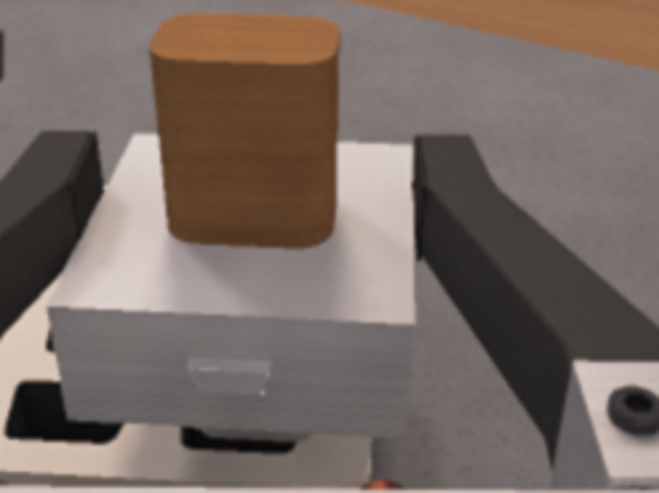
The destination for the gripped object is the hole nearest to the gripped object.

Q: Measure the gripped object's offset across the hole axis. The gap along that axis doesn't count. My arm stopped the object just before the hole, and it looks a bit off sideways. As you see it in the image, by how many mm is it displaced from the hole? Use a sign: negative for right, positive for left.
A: -3.6 mm

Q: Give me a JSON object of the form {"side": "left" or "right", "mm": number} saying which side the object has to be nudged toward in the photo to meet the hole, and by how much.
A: {"side": "left", "mm": 3.6}
